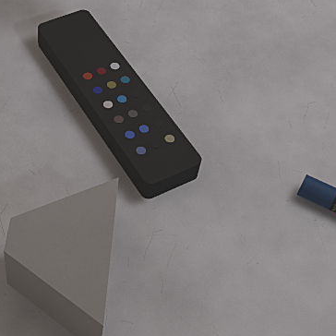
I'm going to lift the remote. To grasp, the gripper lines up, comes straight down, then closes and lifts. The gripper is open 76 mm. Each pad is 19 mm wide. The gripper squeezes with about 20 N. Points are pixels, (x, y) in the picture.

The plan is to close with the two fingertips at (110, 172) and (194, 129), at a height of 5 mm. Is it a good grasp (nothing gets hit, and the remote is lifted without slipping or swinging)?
Yes.
